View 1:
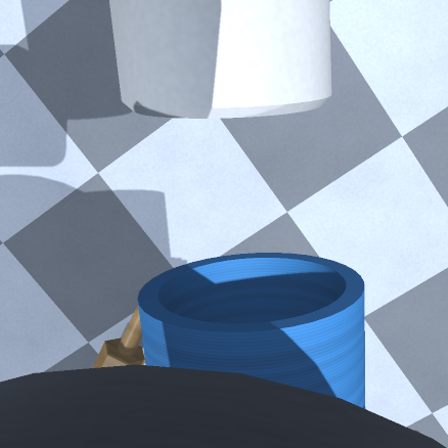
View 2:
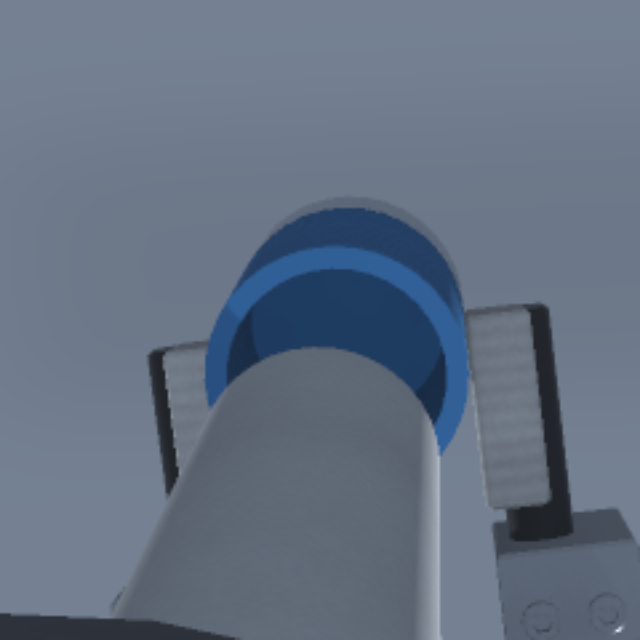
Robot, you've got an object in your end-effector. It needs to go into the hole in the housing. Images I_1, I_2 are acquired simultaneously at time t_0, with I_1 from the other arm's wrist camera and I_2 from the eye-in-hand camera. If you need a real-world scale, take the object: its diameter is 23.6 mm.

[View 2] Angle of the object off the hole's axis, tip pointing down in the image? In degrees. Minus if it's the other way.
0
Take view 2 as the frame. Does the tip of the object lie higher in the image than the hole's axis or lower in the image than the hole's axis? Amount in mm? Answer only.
3.2 mm lower
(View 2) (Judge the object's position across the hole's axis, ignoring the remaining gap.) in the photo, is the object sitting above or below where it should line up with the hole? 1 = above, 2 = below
2
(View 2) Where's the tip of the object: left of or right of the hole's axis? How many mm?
0.6 mm left
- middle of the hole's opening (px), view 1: (253, 286)
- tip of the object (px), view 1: (229, 106)
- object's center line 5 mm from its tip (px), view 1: (226, 61)
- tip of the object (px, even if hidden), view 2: (319, 462)
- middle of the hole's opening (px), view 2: (336, 377)
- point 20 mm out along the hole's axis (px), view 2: (326, 422)
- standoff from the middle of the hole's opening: 23.3 mm
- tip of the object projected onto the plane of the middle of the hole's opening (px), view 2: (332, 405)
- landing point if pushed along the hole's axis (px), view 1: (242, 295)
